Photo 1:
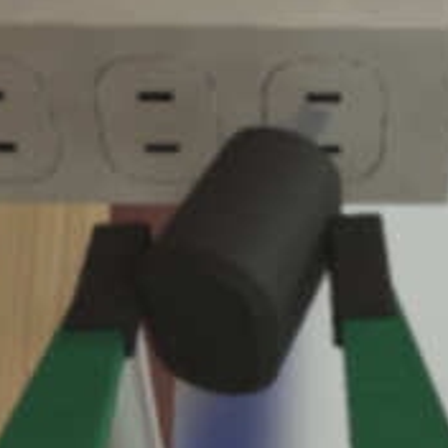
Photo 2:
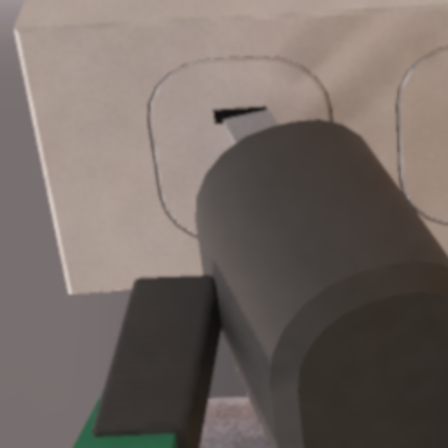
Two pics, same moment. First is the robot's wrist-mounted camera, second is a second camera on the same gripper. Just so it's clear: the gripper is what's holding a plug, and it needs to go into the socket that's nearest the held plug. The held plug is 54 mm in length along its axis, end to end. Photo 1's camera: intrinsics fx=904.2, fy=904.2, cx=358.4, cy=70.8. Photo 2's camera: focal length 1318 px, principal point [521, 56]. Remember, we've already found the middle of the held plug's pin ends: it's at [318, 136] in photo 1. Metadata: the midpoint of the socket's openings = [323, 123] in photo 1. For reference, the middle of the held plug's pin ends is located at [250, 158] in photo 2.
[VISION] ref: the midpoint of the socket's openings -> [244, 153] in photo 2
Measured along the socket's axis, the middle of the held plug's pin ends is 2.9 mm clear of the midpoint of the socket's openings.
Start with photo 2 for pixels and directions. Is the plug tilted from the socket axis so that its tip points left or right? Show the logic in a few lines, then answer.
Tip at [250, 158]
50 mm back along its center line: [377, 382]
If it were straight, that would be at [232, 424]
The difference has a component of 141.8 px right
At about 9.53 px/mm, that's 141.8 / 9.53 = 14.9 mm
Its tail end leans asin(14.9 / 50) = 17° that way, so its tip points left
=> left
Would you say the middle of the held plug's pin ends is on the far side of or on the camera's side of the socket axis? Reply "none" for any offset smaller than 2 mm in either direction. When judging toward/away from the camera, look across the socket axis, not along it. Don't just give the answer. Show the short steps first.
Photo 2: tip at [250, 158], socket at [244, 153]
Photo 1: tip at [318, 136], socket at [323, 123]
Let g be the gap along the axis, d the offset away from photo 2's camera, and s the offset to the right in photo 2
s ≈ 0.9 mm
In photo 2 it looks 0.6 mm out along the axis: 0.56 g + 0.83 d = 0.6
In photo 1 it looks 2.6 mm out along the axis: 0.56 g - 0.82 d - 0.08 s = 2.6
Solving: g = 2.9 mm, d = -1.3 mm
=> none
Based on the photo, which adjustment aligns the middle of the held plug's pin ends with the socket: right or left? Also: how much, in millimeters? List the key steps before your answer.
Tip at [250, 158], socket at [244, 153]
Gap along the axis ≈ 2.9 mm
Pushed straight in, it lands at [251, 146]
Its miss has a component of 6.2 px right
Scale that way ≈ 7.31 px/mm
Offset = 6.2 / 7.31 = 0.8 mm
=> 0.8 mm left
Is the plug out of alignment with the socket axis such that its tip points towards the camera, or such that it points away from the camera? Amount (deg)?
5 degrees away
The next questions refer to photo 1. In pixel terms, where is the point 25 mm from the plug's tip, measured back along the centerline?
[271, 215]
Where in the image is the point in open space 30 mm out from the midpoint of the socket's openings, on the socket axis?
[319, 219]
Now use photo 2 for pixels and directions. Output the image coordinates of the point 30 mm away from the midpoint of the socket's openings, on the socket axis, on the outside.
[234, 292]
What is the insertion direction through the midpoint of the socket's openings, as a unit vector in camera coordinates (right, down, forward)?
[-0.14, -0.49, 0.86]
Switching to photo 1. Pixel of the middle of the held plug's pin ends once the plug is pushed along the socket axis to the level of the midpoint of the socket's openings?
[319, 128]
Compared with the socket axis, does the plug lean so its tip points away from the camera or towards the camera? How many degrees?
3 degrees towards
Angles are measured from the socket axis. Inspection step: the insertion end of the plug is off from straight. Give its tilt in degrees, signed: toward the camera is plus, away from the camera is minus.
3°
